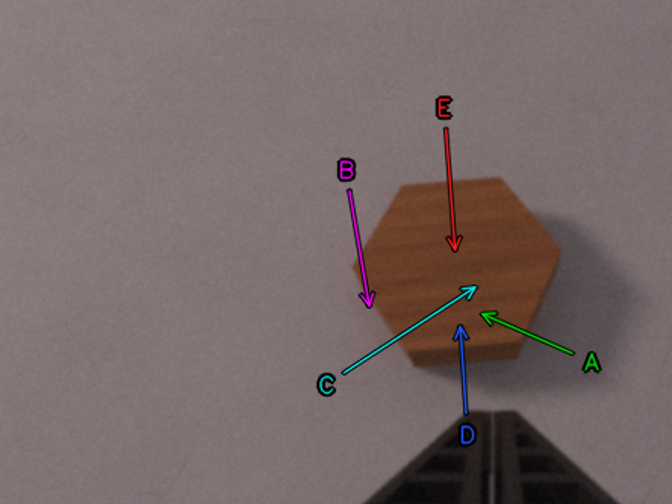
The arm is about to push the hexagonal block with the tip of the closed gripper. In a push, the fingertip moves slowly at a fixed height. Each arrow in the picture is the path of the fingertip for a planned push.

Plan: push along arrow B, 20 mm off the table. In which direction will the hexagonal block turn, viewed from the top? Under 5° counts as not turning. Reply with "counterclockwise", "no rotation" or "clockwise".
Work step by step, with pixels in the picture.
The push goes from (349, 190) to (369, 305).
In the picture, it goes mostly down.
The center of mass is at (458, 269). Projected to the push's height, it's at (457, 262).
The push's line passes left of the center of mass.
Pushing down, left of the center of mass, turns it counterclockwise.
Answer: counterclockwise
